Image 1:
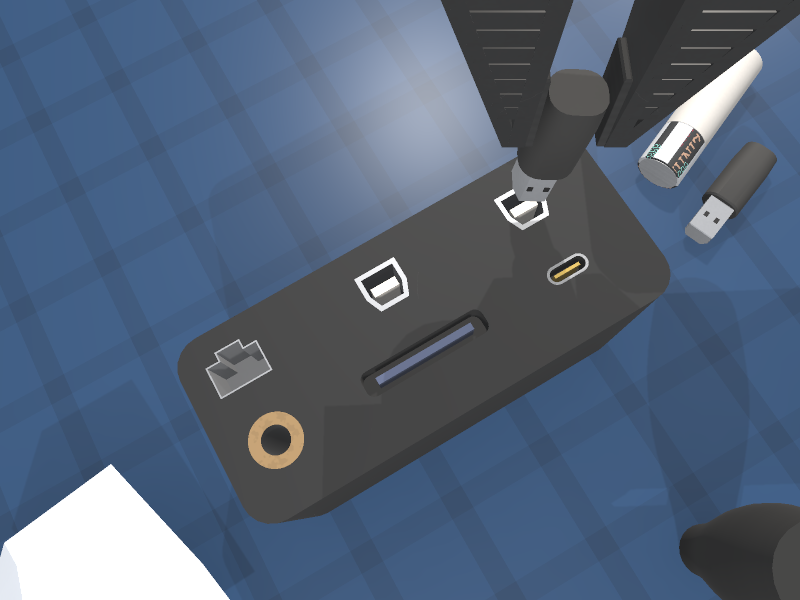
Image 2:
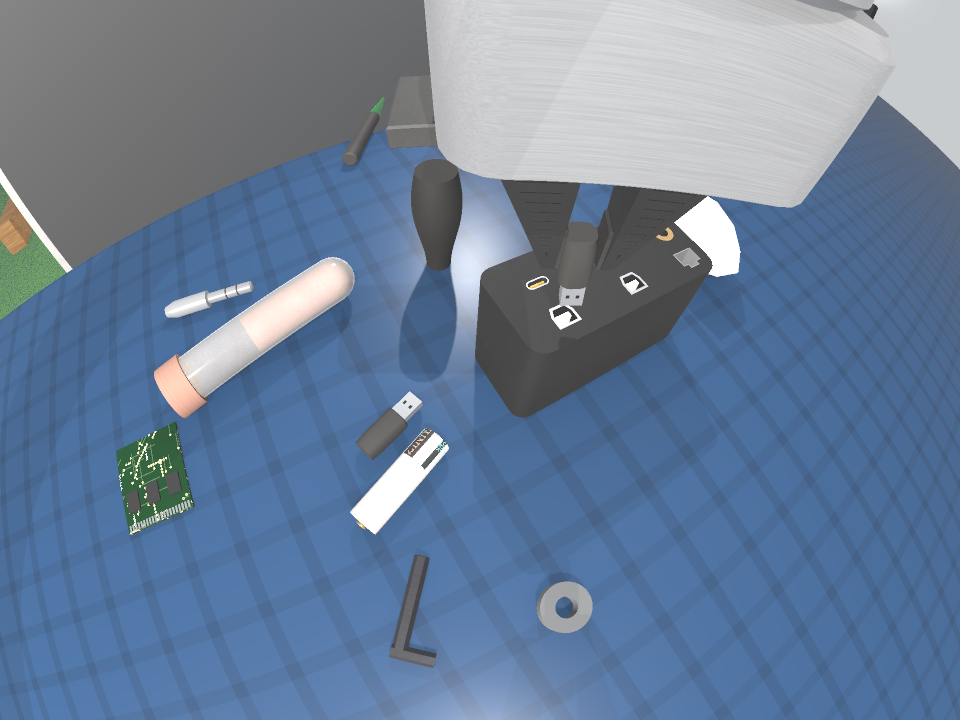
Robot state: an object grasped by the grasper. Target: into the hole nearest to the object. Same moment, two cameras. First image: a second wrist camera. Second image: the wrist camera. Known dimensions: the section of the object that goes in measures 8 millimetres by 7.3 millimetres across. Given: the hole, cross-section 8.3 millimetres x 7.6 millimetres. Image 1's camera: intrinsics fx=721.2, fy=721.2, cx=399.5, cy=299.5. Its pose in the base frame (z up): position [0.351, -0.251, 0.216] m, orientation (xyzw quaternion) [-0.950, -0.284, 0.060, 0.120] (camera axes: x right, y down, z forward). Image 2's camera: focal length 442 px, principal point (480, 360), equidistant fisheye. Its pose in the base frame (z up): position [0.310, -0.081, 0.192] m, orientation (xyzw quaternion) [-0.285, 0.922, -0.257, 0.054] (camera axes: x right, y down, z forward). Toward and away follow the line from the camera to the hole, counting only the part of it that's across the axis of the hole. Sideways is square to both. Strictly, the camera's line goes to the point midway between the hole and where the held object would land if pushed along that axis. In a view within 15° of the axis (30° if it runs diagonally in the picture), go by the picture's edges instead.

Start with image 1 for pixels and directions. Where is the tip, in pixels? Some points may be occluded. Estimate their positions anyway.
(530, 186)
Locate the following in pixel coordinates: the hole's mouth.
(524, 205)
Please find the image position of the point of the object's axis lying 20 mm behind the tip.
(555, 137)
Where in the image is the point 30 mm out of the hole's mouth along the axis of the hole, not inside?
(542, 145)
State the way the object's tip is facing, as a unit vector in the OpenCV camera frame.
[-0.07, 0.33, 0.94]
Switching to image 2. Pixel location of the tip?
(569, 297)
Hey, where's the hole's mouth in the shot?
(563, 315)
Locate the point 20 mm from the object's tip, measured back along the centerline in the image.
(575, 263)
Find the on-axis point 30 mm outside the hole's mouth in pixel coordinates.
(581, 261)
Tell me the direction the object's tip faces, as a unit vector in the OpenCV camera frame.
[0.07, 0.44, 0.89]
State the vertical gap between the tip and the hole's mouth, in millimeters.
10.8
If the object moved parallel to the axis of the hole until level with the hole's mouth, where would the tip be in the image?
(563, 315)
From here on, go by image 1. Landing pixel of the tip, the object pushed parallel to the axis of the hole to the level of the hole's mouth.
(524, 205)
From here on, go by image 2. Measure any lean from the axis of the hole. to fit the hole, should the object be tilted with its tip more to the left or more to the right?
left
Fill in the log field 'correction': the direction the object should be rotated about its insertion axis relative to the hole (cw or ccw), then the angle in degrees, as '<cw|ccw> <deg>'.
ccw 30
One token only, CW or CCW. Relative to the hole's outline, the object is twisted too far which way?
CW
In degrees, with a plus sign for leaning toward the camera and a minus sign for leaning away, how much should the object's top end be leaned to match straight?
-6°
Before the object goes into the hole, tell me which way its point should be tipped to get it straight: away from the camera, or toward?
Toward
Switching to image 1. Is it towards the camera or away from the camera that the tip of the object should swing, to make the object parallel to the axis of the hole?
Away
